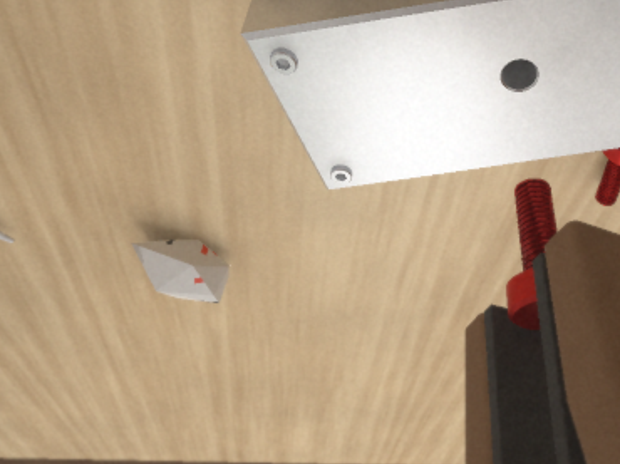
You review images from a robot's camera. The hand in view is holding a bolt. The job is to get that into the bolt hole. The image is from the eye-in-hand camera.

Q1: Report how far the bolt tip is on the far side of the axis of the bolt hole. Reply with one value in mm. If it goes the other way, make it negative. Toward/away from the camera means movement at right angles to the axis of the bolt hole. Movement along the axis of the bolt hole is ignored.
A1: -0.6
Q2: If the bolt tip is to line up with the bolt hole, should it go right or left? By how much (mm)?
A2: Right, 0.5 mm
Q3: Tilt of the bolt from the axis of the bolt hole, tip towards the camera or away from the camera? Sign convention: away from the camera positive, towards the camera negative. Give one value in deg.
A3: -5
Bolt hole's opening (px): (519, 76)
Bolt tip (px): (532, 188)
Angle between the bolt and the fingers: 5°
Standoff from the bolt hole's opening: 29.6 mm
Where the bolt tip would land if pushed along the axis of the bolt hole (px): (516, 73)
